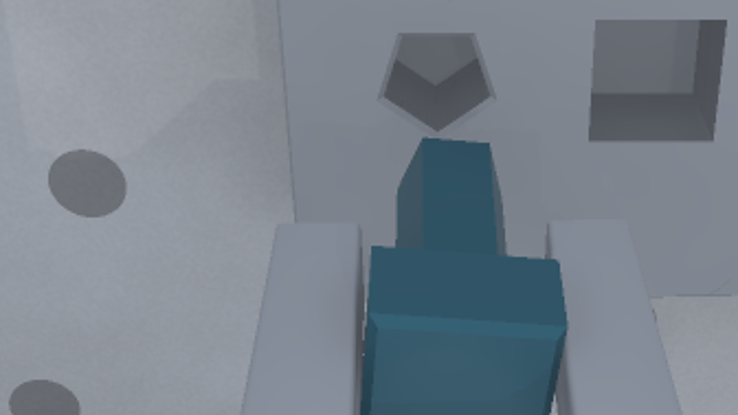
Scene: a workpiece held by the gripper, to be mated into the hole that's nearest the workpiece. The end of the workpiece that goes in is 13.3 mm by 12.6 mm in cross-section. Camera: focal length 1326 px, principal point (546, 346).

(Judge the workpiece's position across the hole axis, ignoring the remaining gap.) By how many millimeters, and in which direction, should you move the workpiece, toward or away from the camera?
8.0 mm toward the camera

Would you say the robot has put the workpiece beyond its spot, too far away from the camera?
Yes

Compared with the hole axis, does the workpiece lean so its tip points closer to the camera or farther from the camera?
closer

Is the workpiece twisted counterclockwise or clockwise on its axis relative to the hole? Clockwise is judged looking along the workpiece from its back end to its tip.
clockwise

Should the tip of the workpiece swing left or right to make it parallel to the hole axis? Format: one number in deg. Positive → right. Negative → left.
-1

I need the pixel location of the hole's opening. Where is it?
(437, 82)

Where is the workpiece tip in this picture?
(451, 179)

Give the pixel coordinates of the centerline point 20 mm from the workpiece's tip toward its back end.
(454, 274)

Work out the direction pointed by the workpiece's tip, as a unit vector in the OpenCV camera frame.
[-0.07, -0.64, 0.77]

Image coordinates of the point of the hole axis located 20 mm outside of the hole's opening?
(440, 150)

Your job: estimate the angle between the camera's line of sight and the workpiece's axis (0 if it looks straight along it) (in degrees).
33

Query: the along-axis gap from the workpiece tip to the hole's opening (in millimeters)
11.8

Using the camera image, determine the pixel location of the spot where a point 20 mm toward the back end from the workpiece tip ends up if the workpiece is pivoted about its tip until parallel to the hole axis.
(456, 260)

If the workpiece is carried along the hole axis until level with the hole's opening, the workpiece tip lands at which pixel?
(449, 138)

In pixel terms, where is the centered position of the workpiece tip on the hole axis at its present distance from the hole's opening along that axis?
(438, 121)
